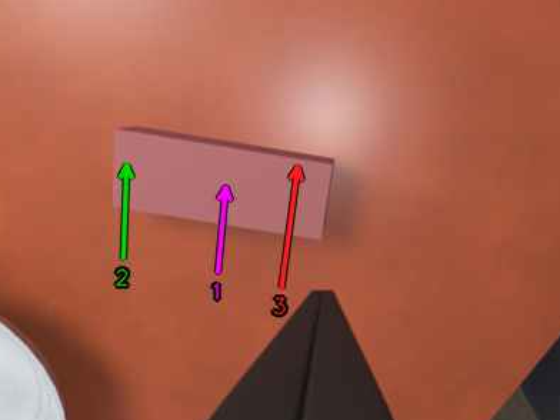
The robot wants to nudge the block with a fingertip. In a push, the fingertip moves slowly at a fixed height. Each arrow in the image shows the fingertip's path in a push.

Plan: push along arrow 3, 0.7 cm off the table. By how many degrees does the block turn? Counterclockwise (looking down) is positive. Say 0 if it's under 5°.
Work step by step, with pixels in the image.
The push goes from (281, 287) to (297, 167).
In the image, it goes mostly up.
The center of mass is at (227, 181).
The push's line passes right of the center of mass.
Pushing up, right of the center of mass, turns it counterclockwise.
Answer: 30
